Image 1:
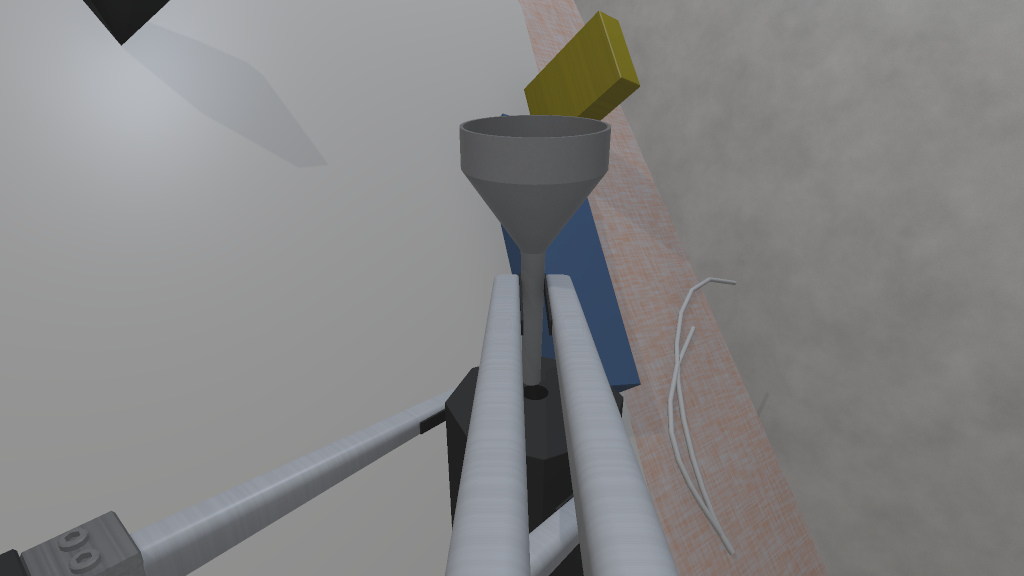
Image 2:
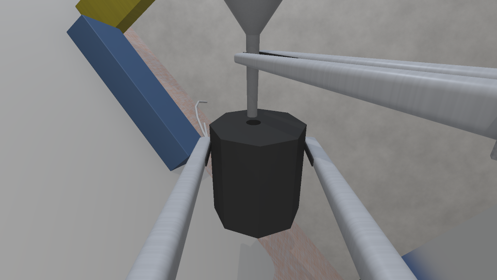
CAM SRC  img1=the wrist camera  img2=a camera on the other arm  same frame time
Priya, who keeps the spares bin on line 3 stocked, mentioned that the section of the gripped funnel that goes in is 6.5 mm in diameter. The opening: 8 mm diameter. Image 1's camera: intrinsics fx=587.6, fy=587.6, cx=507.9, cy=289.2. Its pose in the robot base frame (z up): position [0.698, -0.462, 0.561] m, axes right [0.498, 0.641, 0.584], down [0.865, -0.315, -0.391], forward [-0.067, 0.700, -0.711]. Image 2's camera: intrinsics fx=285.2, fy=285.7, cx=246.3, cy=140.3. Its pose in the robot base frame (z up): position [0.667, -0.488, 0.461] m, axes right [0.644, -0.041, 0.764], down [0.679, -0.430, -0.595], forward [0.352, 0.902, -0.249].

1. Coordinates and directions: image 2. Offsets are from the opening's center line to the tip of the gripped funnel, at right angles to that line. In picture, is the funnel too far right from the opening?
No
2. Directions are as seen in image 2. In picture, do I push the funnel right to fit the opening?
Yes
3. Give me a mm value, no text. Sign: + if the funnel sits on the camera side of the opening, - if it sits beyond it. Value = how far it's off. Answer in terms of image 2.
0.8
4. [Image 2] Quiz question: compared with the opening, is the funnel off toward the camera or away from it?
Toward it
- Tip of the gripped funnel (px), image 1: (531, 380)
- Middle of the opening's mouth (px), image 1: (534, 392)
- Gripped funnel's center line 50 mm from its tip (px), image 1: (533, 213)
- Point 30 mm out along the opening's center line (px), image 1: (536, 299)
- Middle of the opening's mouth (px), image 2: (253, 122)
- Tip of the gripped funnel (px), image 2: (252, 115)
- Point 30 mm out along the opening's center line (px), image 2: (254, 65)
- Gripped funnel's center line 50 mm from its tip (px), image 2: (253, 11)
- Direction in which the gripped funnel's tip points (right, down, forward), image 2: [0.00, 0.90, 0.43]
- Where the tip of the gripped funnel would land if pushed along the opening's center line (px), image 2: (252, 122)
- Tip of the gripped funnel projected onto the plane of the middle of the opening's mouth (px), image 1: (531, 392)
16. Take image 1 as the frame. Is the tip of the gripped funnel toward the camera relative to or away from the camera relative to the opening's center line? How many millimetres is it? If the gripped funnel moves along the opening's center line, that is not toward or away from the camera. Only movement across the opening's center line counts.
Toward, 0.1 mm
